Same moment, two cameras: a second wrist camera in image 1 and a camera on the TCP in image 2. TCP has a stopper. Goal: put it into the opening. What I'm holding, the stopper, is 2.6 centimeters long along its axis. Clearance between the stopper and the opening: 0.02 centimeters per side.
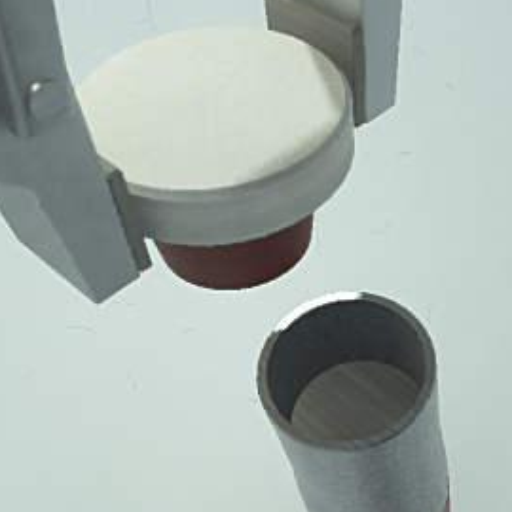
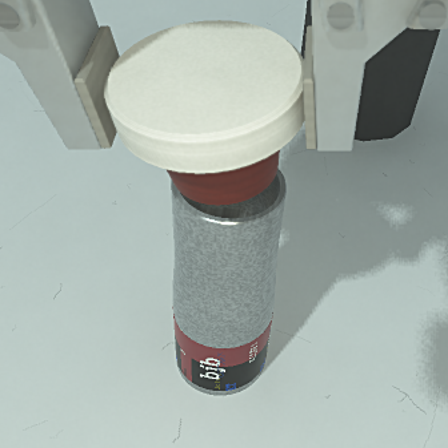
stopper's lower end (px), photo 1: (236,235)
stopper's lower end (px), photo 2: (225,166)

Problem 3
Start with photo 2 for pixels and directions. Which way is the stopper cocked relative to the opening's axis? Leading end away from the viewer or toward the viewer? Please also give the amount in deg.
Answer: 2.5 deg away

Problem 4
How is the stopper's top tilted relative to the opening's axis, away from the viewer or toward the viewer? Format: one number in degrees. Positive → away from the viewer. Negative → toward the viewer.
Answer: -2.5
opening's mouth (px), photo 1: (345,366)
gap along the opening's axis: 23.7 mm
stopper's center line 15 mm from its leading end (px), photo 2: (214,116)
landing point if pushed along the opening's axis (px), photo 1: (265,309)
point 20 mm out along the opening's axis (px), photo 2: (232,126)

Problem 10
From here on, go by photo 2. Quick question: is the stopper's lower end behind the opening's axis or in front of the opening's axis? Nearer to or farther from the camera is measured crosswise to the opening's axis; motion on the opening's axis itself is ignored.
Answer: in front

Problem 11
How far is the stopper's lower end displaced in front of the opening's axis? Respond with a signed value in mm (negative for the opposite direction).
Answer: 20.8
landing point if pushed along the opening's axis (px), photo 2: (222,233)
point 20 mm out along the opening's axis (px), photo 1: (330,309)
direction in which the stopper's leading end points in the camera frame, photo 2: [0.01, 0.61, 0.79]

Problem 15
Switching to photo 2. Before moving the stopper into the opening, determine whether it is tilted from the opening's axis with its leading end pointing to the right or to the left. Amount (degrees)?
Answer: 10.2 deg right

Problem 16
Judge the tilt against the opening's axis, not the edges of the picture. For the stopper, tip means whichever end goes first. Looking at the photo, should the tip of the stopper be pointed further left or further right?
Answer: It should be pointed further left.
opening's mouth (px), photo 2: (229,182)
